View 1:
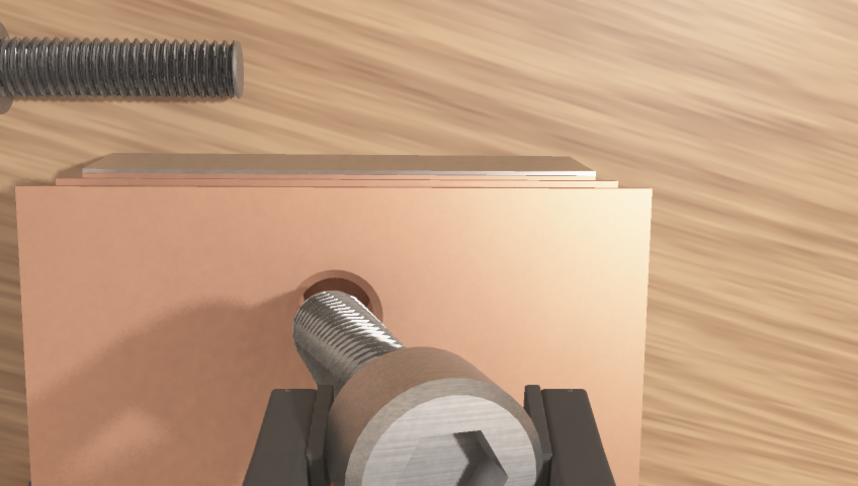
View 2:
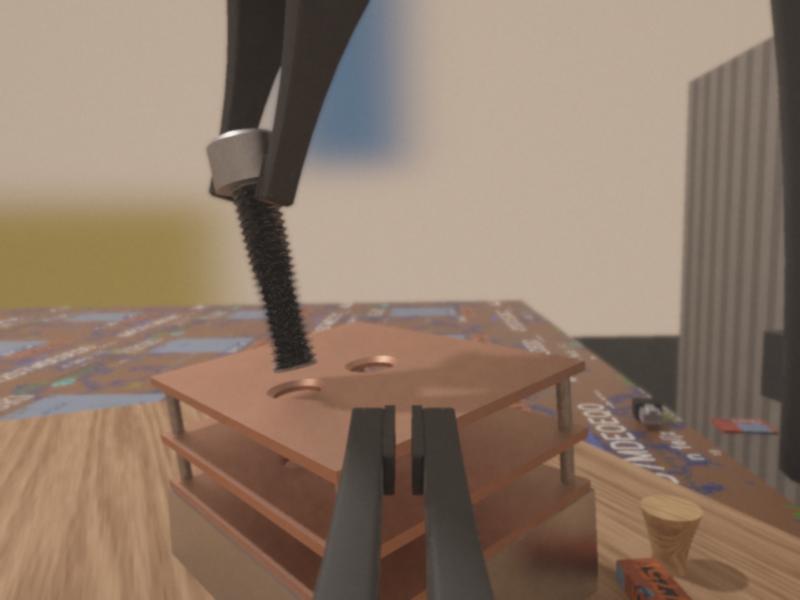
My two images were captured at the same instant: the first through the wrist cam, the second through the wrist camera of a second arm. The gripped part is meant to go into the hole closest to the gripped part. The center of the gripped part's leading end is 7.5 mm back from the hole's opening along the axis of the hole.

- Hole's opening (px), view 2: (296, 388)
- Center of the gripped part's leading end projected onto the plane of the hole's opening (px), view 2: (299, 388)
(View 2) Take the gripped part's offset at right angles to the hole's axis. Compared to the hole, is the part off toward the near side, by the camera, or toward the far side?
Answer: Toward the near side, 0.6 mm.
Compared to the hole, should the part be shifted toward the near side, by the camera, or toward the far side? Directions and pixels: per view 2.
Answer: Toward the far side, 0.6 mm.
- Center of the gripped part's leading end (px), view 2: (296, 367)
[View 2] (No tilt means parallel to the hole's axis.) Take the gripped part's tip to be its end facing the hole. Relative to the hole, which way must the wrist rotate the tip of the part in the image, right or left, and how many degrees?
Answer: Left, 5 degrees
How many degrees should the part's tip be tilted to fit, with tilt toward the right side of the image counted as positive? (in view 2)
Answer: -5°
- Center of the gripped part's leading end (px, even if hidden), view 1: (329, 327)
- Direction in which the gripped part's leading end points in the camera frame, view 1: [-0.29, -0.14, 0.95]
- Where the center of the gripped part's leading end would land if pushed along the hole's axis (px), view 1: (330, 318)
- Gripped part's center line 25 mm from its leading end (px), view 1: (355, 360)
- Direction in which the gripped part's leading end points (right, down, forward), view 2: [0.22, 0.97, 0.03]
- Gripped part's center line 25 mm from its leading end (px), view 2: (279, 295)
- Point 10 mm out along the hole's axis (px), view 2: (292, 360)
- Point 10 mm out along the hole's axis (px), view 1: (333, 328)
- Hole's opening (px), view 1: (334, 317)
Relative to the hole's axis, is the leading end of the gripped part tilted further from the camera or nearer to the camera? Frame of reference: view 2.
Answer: Nearer
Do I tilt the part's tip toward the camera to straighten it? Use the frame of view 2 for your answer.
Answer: No.
